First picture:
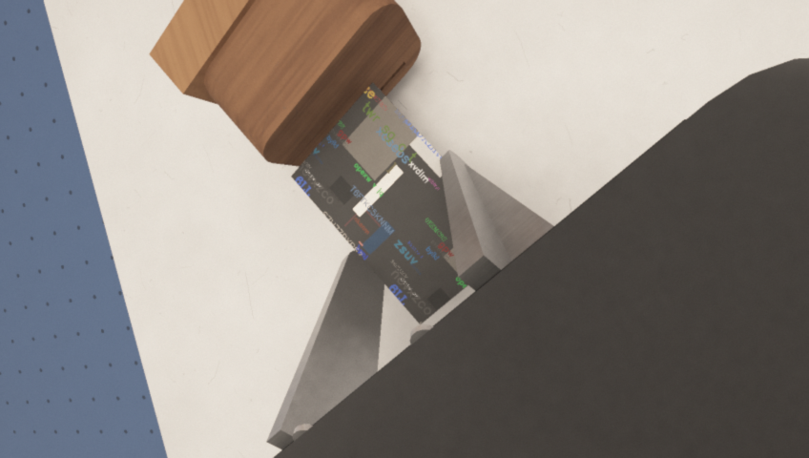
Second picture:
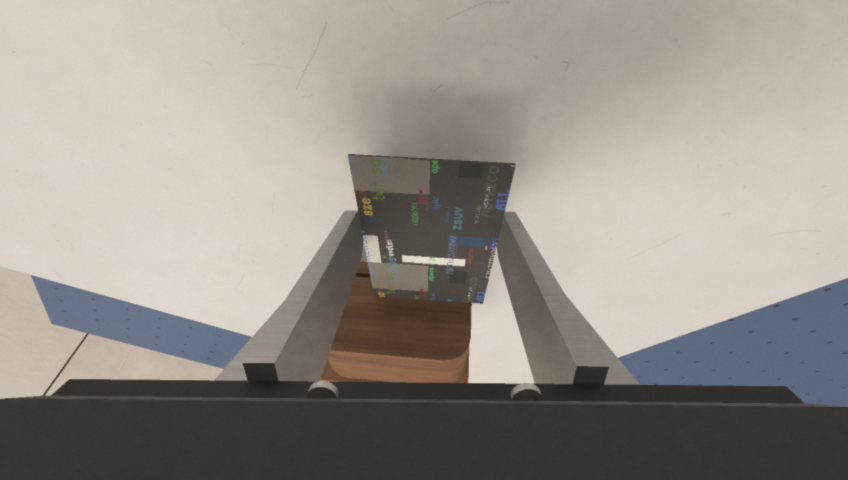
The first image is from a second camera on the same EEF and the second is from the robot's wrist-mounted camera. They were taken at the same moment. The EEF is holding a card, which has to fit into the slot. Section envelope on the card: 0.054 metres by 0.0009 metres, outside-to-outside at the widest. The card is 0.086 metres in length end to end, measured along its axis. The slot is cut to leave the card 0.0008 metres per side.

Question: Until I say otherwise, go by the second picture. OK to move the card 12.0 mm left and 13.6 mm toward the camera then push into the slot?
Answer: Not yet. That move goes the wrong way. Move the card 12.0 mm left and 13.6 mm away from the camera. Then guide it straight in.
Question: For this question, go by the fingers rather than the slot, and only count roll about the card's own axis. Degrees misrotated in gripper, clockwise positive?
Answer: +4°
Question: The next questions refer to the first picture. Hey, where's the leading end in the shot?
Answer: (330, 131)
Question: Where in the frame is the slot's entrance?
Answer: (361, 111)
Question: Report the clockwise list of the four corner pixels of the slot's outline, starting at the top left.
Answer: (404, 61), (405, 63), (323, 156), (320, 156)
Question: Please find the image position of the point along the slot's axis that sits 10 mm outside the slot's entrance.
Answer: (376, 127)
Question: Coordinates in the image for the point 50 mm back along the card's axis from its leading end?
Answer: (408, 219)
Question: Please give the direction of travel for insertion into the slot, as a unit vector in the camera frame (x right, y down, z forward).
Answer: [-0.66, -0.74, 0.11]
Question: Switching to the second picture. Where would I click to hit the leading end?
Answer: (428, 299)
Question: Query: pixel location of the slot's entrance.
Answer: (403, 278)
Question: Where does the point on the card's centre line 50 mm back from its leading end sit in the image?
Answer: (429, 233)
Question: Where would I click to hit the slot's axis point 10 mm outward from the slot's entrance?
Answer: (402, 267)
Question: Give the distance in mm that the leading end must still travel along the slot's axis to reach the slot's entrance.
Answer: 0.8 mm
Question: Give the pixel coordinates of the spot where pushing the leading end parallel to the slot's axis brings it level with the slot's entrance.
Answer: (428, 300)
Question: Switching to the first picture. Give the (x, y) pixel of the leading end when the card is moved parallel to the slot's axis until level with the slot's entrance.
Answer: (328, 130)
